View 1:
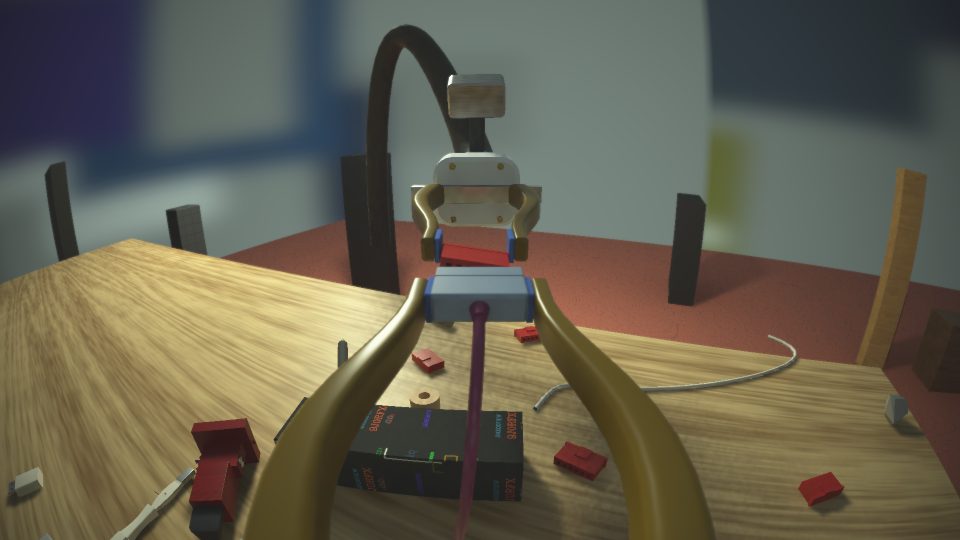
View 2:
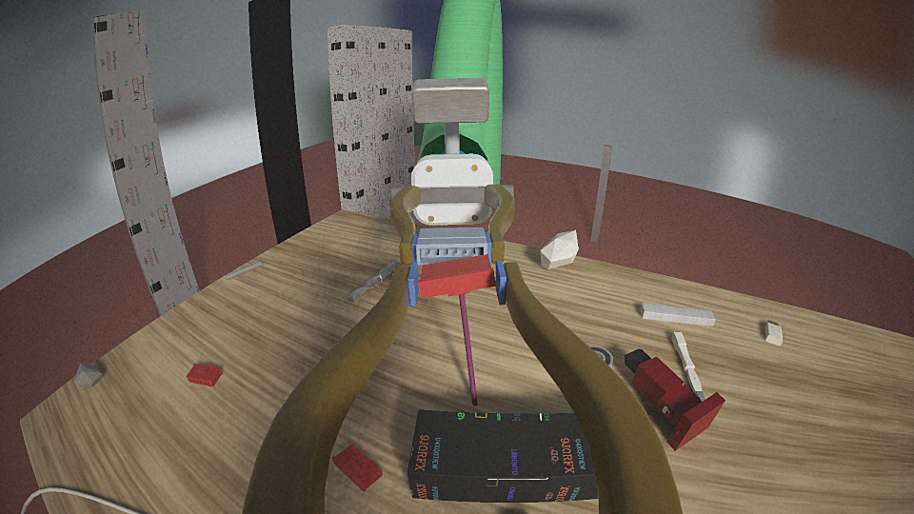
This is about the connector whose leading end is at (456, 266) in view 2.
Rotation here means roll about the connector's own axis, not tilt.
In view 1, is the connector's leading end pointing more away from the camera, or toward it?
toward
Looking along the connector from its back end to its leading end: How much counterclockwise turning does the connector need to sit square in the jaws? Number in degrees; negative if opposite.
-9
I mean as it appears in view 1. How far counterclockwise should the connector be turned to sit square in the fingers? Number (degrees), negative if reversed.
9
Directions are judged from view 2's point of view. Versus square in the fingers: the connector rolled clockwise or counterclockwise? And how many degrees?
counterclockwise, 9°
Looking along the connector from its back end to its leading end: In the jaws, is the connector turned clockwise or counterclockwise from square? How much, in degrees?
counterclockwise, 9°
